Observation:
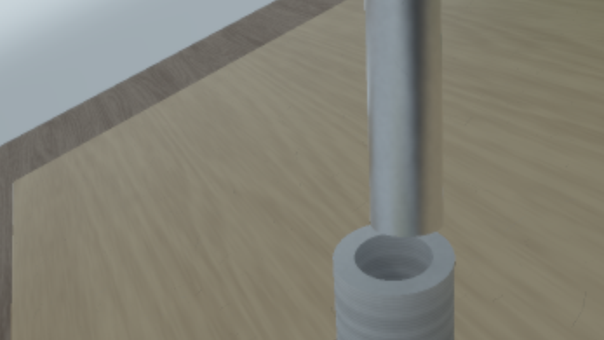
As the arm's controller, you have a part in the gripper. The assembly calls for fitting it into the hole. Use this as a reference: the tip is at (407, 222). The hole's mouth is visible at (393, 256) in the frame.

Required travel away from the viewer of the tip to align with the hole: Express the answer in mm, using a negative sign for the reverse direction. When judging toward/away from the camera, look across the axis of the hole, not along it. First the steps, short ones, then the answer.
Tip at (407, 222), hole at (393, 256)
Gap along the axis ≈ 7.9 mm
Pushed straight in, it lands at (407, 270)
Its miss has a component of 14.7 px toward the viewer
Scale that way ≈ 4.24 px/mm
Offset = 14.7 / 4.24 = 3.5 mm
Answer: 3.5

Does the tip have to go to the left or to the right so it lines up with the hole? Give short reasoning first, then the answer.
Tip at (407, 222), hole at (393, 256)
Gap along the axis ≈ 7.9 mm
Pushed straight in, it lands at (407, 270)
Its miss has a component of 13.8 px to the right
Scale that way ≈ 6.94 px/mm
Offset = 13.8 / 6.94 = 2.0 mm
Answer: Left

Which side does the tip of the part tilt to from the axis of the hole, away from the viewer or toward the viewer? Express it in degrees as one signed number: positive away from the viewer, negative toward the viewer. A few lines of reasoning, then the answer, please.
Tip at (407, 222)
20 mm back along its center line: (404, 81)
If it were straight, that would be at (405, 90)
The difference has a component of 12.2 px away from the viewer
At about 3.04 px/mm, that's 12.2 / 3.04 = 4.0 mm
Its rear end leans asin(4.0 / 20) = 12° that way, so its tip points toward the viewer
Answer: -12

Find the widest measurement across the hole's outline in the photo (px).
78 px

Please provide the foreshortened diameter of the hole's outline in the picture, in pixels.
47 px

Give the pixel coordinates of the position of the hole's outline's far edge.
(393, 233)

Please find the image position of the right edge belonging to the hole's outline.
(433, 255)

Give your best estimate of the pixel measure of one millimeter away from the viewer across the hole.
4.1

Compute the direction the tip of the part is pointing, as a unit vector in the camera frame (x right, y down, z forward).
[0.02, 0.99, 0.14]
